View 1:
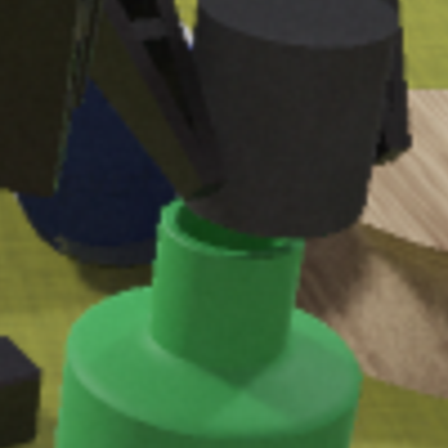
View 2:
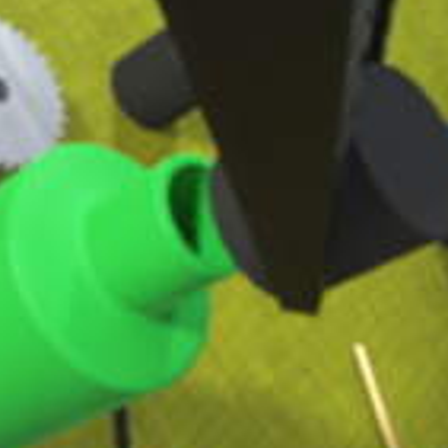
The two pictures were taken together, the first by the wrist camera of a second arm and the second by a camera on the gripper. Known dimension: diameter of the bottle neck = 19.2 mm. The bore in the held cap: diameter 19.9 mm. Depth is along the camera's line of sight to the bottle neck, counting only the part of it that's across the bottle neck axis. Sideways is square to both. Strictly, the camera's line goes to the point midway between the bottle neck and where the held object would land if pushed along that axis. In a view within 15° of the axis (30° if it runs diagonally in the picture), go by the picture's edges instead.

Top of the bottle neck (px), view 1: (233, 223)
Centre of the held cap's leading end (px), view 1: (269, 195)
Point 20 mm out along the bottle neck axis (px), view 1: (253, 83)
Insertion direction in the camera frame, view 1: [-0.09, 0.87, 0.49]
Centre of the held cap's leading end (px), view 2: (270, 220)
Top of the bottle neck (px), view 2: (207, 213)
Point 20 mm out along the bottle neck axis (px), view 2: (311, 156)
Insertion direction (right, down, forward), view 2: [-0.75, 0.31, 0.58]
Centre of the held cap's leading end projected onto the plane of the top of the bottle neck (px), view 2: (236, 238)
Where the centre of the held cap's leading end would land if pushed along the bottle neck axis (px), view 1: (261, 242)

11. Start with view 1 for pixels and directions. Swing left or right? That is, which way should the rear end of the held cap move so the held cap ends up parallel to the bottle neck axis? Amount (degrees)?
0.0°

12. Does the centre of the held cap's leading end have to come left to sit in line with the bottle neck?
Yes

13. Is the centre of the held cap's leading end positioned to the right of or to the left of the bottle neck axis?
Right

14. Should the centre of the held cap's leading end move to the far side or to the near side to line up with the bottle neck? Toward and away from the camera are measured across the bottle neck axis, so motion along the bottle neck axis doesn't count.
Far side
